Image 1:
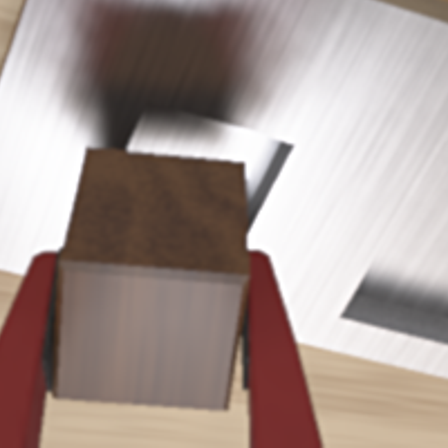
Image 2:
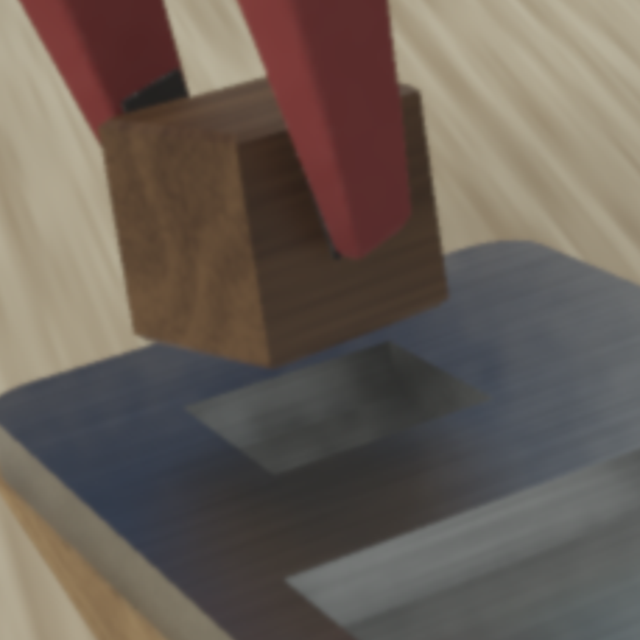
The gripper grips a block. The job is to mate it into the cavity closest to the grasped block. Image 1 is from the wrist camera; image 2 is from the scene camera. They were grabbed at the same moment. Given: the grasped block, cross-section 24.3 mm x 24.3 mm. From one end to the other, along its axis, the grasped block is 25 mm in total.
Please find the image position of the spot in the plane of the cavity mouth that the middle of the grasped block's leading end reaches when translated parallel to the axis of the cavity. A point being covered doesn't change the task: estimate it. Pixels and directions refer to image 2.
(304, 392)
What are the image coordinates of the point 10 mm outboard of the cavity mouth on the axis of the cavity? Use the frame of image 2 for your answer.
(320, 316)
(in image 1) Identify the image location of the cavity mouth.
(196, 181)
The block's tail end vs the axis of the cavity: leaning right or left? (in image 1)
Left
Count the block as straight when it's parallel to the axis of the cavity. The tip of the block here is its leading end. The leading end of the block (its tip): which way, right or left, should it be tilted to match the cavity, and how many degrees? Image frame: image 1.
Left, 1.6°
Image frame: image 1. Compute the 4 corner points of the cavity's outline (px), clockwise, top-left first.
(148, 101), (296, 144), (239, 253), (99, 216)
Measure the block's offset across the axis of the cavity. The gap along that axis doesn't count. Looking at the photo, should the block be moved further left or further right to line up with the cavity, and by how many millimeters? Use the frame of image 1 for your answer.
Further right, 5.6 mm
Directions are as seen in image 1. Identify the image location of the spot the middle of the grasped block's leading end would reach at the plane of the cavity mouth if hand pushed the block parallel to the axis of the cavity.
(162, 177)
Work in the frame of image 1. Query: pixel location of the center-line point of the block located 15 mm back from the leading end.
(152, 287)
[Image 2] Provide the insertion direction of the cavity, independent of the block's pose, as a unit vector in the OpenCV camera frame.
[0.13, 0.95, 0.28]
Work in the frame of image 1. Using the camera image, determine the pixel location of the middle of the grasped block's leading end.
(159, 213)
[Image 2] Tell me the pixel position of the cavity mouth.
(335, 403)
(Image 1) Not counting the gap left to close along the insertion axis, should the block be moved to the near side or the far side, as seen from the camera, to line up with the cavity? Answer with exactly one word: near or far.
far
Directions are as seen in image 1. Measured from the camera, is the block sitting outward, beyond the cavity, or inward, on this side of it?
Inward
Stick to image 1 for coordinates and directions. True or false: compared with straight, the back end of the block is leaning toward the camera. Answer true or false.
true
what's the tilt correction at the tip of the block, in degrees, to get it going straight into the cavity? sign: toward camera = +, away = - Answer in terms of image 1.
+2.9°
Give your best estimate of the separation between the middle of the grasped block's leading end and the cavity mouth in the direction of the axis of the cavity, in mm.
8.1
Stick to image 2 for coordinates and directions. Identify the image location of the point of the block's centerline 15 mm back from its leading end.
(271, 189)
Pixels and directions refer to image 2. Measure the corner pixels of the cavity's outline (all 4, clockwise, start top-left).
(182, 407), (389, 340), (494, 398), (274, 474)
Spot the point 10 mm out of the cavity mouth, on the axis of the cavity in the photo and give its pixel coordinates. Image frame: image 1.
(195, 226)
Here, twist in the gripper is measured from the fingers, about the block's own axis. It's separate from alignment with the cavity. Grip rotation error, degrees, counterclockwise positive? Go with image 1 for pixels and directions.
-5.2°
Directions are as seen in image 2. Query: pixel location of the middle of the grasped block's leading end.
(292, 323)
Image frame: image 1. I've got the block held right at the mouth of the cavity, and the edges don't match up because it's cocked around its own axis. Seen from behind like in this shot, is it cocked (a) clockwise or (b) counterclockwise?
b
